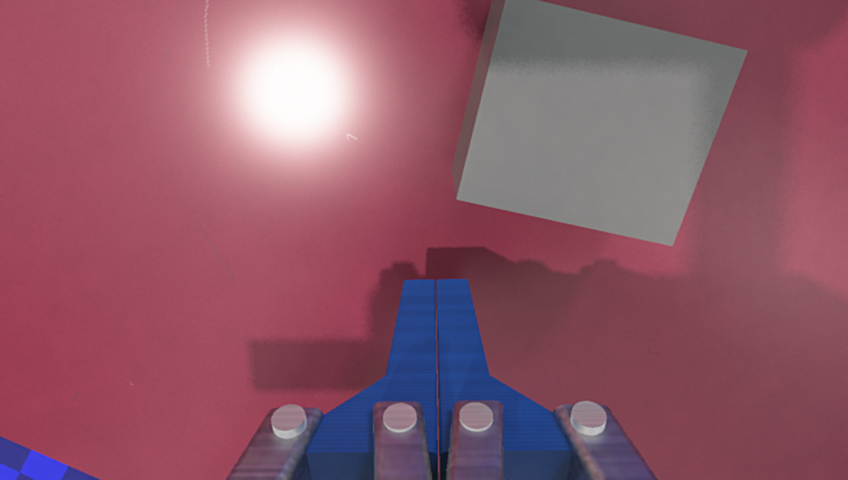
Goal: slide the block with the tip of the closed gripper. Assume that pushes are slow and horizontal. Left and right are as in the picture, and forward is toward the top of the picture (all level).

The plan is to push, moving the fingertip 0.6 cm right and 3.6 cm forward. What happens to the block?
It slides, and turns clockwise by about 35° (seen from above).

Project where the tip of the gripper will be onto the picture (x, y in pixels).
(471, 123)

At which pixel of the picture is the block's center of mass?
(577, 118)
